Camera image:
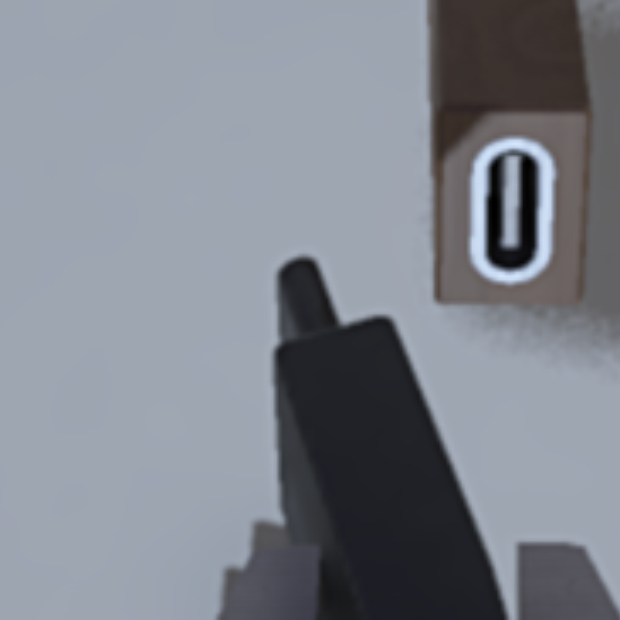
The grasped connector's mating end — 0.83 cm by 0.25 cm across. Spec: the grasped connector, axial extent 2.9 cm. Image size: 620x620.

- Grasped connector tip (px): (298, 308)
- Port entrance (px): (512, 210)
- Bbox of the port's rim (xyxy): [483, 149, 540, 271]
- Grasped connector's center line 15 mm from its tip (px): (378, 533)
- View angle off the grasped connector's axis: 48 deg
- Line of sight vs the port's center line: 41 deg
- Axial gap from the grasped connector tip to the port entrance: 8 mm
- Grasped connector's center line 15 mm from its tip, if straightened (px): (285, 530)
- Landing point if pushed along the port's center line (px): (304, 205)
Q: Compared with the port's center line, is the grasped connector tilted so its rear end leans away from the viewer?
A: Yes
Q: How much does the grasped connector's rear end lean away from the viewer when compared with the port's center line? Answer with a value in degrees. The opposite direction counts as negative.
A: +4
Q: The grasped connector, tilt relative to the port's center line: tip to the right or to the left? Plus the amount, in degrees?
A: Left, 18 deg
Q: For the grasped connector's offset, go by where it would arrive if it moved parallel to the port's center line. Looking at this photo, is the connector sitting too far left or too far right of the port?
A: It's sitting too far left.
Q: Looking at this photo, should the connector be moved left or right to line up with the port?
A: It should be moved right.
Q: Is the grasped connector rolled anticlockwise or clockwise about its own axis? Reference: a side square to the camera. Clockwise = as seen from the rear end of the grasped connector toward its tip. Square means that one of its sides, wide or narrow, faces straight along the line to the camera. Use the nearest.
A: Clockwise
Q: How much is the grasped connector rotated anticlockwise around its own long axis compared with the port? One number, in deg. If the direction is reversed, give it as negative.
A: +2
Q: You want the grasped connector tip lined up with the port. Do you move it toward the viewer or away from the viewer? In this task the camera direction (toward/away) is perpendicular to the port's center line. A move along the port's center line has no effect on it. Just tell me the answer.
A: Away
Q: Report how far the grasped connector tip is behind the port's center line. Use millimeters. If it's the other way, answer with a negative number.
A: -1
